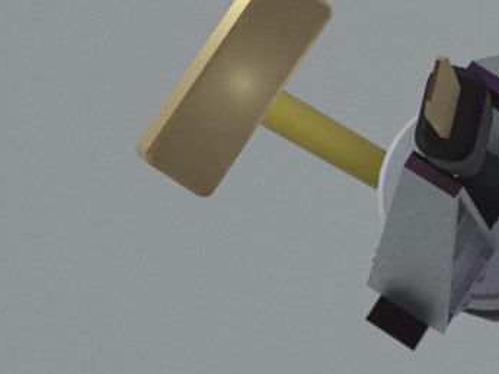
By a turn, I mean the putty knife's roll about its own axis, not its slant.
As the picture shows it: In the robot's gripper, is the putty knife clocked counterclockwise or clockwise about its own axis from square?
counterclockwise
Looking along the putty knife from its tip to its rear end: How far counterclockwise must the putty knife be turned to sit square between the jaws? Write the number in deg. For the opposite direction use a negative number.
-19
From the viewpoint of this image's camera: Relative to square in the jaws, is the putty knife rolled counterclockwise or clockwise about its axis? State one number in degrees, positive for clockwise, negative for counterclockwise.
-19
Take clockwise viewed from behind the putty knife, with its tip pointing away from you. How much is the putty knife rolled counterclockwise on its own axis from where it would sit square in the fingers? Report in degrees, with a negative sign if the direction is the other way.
-19
